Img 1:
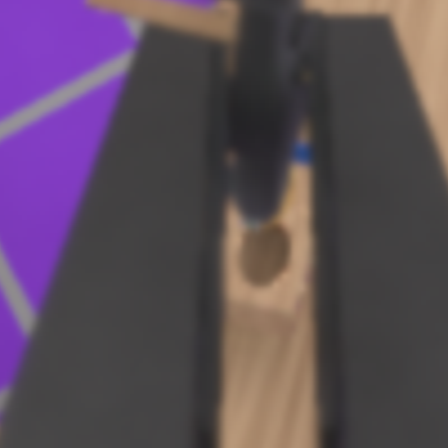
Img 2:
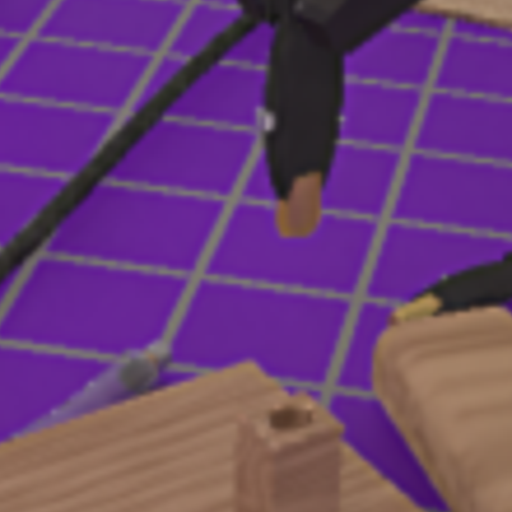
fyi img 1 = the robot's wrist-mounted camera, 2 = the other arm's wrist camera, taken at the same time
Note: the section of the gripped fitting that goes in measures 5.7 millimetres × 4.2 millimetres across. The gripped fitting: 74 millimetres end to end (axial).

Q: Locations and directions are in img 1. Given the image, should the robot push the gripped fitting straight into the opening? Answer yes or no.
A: Yes. It's lined up and straight, so guide it straight in.
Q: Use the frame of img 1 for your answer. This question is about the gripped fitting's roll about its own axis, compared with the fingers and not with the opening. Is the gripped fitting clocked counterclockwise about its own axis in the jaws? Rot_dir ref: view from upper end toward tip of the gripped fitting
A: No
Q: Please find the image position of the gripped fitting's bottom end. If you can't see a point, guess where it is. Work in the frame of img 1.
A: [268, 193]
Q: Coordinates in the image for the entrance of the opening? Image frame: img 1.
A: [264, 252]
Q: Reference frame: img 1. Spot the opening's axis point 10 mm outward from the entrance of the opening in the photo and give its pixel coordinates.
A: [265, 232]
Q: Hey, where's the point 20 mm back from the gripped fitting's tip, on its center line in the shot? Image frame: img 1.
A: [268, 133]
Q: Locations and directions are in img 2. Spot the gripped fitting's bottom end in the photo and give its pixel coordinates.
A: [297, 230]
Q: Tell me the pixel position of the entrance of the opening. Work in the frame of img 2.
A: [290, 417]
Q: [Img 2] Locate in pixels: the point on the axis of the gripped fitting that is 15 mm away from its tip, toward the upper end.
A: [302, 116]
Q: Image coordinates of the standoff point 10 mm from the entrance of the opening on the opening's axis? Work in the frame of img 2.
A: [293, 350]
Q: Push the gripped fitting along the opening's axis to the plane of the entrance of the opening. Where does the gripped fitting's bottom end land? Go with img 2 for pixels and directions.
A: [289, 416]
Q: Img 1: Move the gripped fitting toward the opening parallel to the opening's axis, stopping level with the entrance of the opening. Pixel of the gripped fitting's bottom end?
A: [266, 251]
